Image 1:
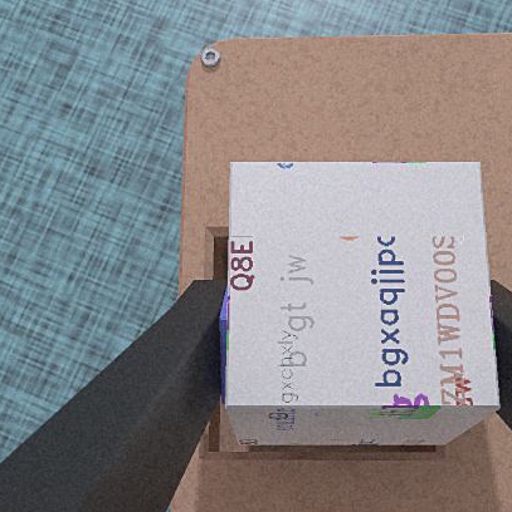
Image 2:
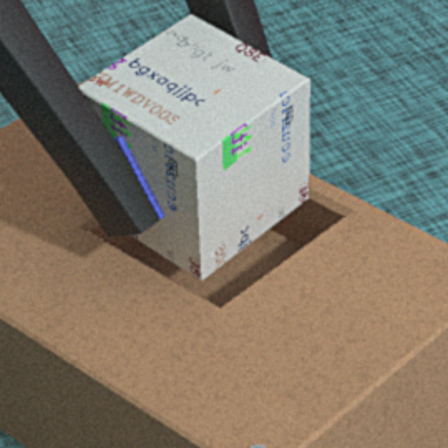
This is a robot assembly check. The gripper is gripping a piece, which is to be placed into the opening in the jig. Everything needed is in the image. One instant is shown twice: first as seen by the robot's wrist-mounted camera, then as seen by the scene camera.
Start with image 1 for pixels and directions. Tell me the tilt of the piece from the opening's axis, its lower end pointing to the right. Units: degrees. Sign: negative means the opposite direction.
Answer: -3
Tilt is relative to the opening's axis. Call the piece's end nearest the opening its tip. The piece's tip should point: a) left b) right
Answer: b
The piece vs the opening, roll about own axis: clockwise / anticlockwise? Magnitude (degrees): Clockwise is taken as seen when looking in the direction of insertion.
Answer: 1° anticlockwise
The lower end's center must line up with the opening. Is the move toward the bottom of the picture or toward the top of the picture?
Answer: up
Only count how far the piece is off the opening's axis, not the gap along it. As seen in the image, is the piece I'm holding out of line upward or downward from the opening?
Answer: downward
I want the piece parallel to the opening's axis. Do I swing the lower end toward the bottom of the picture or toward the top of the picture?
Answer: up
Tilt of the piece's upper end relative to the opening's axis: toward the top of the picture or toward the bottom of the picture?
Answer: up
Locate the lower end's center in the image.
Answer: (339, 346)
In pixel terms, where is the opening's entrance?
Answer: (321, 339)
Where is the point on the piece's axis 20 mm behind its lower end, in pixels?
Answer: (348, 314)
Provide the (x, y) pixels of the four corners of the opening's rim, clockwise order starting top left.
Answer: (212, 233), (429, 232), (437, 452), (207, 451)
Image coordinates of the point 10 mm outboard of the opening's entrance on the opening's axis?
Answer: (321, 328)
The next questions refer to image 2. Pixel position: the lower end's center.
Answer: (198, 203)
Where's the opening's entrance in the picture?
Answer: (217, 218)
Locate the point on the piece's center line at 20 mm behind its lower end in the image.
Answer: (195, 140)
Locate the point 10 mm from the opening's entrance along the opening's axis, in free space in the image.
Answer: (214, 185)
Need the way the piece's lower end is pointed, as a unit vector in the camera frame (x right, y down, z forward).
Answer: [-0.02, 0.76, 0.65]
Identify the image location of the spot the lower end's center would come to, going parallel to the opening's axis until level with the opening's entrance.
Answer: (200, 221)
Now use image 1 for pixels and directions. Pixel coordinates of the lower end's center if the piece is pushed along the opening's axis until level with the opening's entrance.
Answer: (338, 351)
